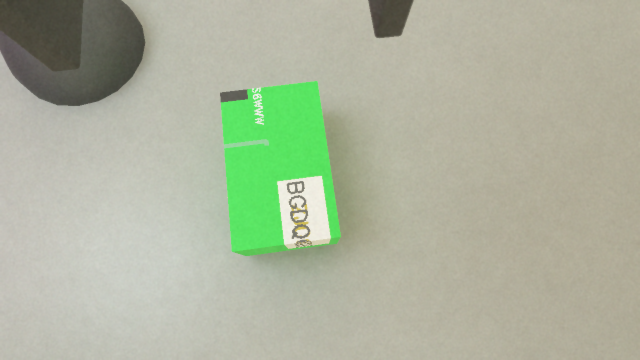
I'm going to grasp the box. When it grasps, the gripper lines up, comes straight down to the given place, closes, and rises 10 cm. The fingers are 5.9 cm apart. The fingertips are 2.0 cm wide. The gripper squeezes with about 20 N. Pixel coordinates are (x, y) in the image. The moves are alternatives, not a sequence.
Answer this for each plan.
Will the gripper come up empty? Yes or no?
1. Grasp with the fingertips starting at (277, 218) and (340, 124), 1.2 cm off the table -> Yes
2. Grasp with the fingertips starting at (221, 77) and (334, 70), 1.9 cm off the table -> Yes
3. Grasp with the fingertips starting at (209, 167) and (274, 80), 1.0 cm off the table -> Yes
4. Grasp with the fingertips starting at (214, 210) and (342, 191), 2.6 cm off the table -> No
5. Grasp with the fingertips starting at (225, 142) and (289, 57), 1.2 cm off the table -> Yes
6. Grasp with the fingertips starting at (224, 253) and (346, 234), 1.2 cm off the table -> No
